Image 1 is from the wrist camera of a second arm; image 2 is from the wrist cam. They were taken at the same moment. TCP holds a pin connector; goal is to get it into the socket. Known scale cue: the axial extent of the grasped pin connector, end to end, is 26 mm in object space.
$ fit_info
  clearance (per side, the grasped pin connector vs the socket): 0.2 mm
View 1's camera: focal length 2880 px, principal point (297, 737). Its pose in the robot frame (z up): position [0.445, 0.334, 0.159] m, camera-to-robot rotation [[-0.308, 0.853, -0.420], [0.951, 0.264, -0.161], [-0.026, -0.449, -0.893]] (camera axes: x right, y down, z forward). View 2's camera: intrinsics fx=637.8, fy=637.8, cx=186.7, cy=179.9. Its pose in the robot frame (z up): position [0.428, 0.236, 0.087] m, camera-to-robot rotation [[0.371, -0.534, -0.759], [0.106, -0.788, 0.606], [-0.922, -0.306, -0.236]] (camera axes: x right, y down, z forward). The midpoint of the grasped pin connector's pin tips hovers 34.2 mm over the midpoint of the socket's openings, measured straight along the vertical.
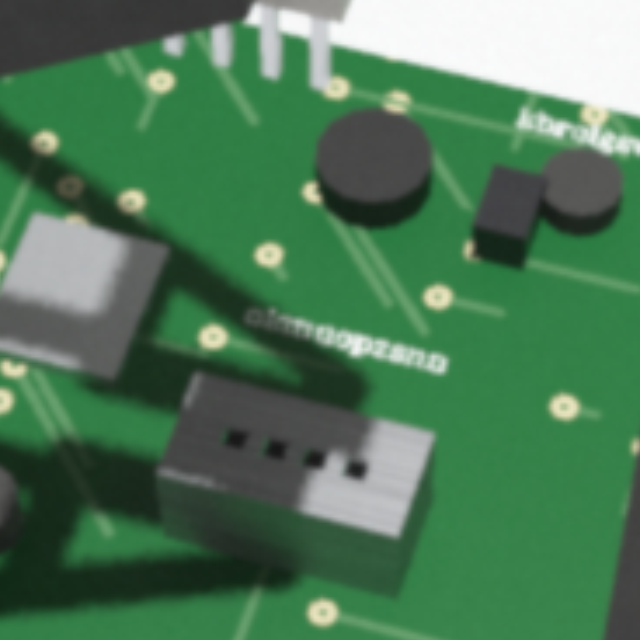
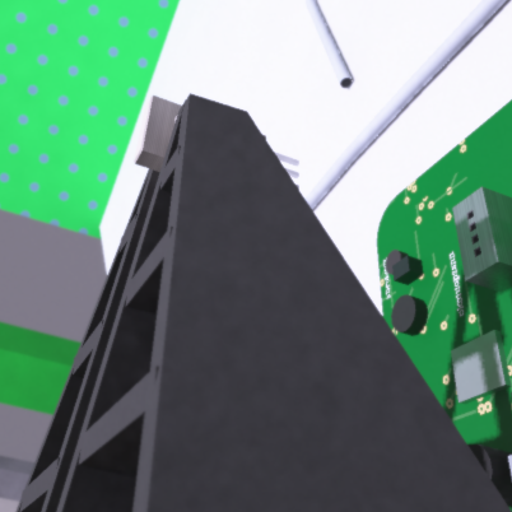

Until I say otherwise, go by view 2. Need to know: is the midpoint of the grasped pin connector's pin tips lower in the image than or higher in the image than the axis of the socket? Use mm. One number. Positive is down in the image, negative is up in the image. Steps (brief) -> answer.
Tip at (298, 182), socket at (473, 232)
Gap along the axis ≈ 34.2 mm
Pushed straight in, it lands at (473, 242)
Its miss has a component of 9.4 px down in the image
Scale that way ≈ 5.81 px/mm
Offset = 9.4 / 5.81 = 1.6 mm
=> 1.6
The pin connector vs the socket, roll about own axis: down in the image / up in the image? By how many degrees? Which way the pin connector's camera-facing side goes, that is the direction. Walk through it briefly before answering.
Across its tip, its midline runs from (298, 203) to (298, 161)
Matched to the socket, that would run from (298, 203) to (298, 161)
So it's rolled about 0°
=> 0 deg
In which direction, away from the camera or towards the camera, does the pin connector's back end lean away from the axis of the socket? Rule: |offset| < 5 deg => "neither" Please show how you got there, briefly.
If it were straight, the pin connector would be seen about 67° from end-on
It's seen about 67° from end-on
Its back end leans 67 - 67 = 0°
=> neither
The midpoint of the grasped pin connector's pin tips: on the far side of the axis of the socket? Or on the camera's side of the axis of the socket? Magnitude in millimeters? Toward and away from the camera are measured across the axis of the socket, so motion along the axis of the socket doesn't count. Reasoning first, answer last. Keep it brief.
View 2: tip at (298, 182), socket at (473, 232)
View 1: tip at (248, 65), socket at (295, 453)
Let g be the gap along the axis, d the offset away from view 2's camera, and s the offset downward in view 2
s ≈ 1.6 mm
In view 2 it looks 26.5 mm out along the axis: 0.79 g + 0.61 d - 0.01 s = 26.5
In view 1 it looks -1.4 mm across the axis (right is positive): 0.89 d - 0.46 s = -1.4
Solving: g = 34.1 mm, d = -0.7 mm
=> 0.7 mm to the camera's side
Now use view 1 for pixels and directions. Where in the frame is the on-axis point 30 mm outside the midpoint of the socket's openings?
(279, 135)
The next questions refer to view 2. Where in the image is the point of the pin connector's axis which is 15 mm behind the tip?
(212, 152)
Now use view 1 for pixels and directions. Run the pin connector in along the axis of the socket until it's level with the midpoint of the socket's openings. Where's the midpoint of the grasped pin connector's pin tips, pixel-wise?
(271, 438)
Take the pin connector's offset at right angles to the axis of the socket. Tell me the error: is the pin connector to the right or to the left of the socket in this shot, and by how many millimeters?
To the left, 1.4 millimeters
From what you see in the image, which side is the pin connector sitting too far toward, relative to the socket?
The left
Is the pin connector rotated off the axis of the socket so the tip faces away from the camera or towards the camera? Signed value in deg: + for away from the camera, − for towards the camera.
0
